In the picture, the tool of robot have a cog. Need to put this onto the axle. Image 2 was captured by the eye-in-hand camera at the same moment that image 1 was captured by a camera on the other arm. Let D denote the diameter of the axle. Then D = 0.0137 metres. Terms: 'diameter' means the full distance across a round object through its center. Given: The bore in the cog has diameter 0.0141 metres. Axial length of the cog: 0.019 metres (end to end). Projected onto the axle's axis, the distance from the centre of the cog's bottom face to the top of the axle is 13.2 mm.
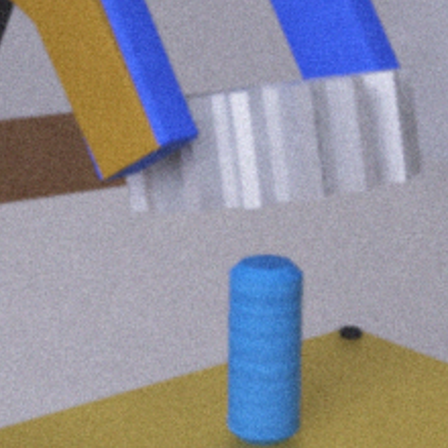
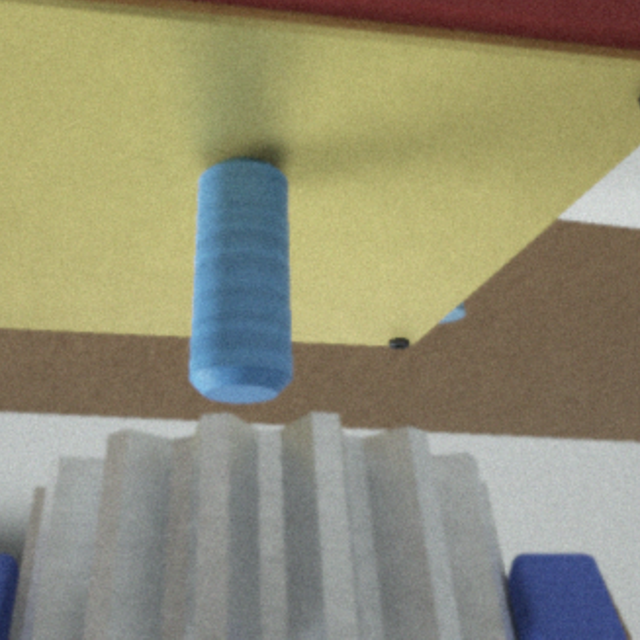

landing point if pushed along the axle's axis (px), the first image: (274, 258)
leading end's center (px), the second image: (261, 503)

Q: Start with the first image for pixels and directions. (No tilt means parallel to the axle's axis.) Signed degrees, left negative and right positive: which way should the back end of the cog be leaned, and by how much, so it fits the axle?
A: +8°

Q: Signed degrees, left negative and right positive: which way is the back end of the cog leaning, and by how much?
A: -8°
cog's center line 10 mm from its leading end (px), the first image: (268, 135)

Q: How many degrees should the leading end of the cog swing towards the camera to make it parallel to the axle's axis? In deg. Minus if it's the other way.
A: -8

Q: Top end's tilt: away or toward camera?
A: away
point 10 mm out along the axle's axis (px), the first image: (267, 209)

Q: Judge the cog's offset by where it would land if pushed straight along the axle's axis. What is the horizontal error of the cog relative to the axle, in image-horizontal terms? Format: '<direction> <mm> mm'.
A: right 2 mm
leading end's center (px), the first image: (275, 189)
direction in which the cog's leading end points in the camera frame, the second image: [-0.02, -0.75, 0.66]
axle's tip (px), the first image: (266, 262)
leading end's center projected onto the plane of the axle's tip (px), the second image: (261, 394)
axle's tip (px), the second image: (240, 394)
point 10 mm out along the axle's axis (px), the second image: (239, 475)
